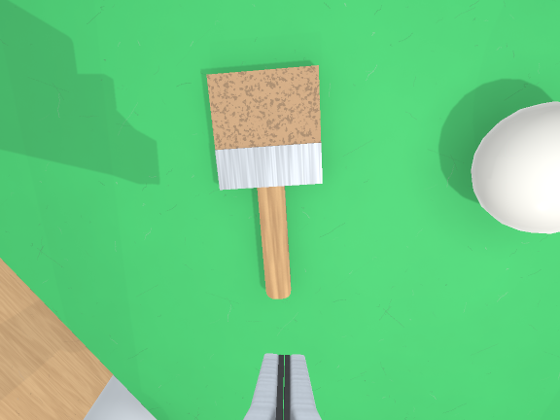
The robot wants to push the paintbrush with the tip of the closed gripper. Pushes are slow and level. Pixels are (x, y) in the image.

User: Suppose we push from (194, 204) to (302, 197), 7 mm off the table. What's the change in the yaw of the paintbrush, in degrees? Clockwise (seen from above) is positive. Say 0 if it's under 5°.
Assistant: -39
